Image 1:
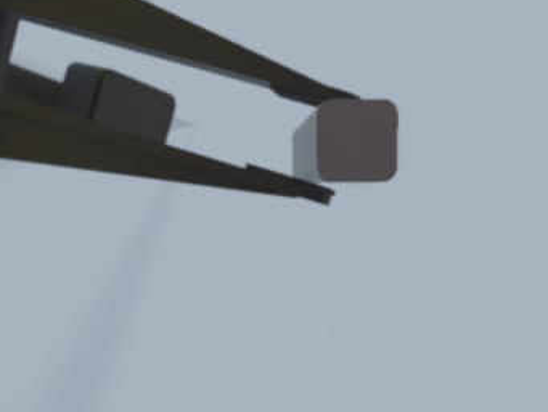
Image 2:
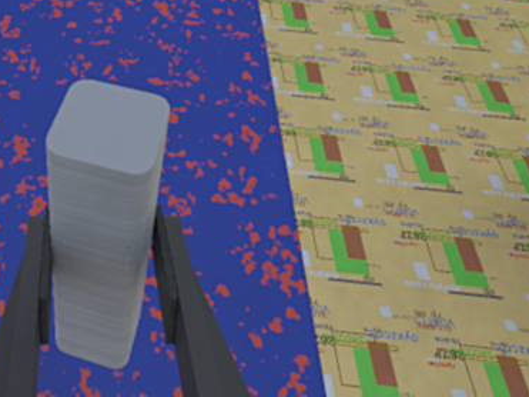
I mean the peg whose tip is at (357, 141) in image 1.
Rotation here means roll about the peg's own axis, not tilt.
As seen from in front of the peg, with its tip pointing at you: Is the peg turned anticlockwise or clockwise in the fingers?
Anticlockwise
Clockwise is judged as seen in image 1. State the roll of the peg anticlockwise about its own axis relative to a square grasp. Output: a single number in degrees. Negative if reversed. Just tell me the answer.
18
